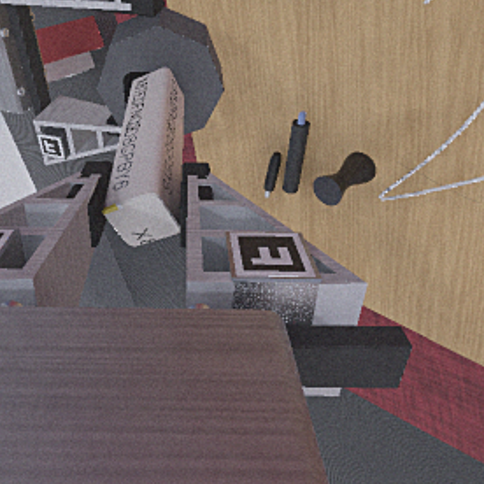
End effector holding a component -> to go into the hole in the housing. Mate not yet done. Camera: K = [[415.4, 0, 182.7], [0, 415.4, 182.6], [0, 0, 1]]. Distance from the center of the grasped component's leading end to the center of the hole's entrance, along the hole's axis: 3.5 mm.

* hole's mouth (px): [149, 95]
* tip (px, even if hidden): [158, 91]
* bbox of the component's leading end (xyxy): [131, 66, 184, 113]
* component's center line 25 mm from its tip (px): [155, 118]
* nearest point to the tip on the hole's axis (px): [149, 99]
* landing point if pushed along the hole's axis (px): [158, 87]

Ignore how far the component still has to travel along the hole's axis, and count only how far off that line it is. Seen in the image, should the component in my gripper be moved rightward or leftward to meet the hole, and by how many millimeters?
Leftward, 3.8 mm

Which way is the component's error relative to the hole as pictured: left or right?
Right

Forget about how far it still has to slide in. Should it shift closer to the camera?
No

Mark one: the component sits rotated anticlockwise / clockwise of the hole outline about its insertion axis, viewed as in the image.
anticlockwise

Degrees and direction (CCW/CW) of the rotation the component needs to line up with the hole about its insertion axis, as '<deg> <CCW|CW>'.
25 CW

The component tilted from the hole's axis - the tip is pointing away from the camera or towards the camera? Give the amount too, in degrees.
0°

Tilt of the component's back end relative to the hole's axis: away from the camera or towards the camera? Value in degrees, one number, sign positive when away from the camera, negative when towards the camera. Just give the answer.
0

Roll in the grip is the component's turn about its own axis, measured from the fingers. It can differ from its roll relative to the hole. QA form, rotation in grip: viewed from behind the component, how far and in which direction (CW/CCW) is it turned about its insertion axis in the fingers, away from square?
25° CCW

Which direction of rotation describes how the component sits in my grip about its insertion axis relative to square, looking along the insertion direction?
Counterclockwise

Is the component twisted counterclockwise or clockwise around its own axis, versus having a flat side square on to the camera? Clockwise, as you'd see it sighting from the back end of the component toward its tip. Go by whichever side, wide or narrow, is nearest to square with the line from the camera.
counterclockwise
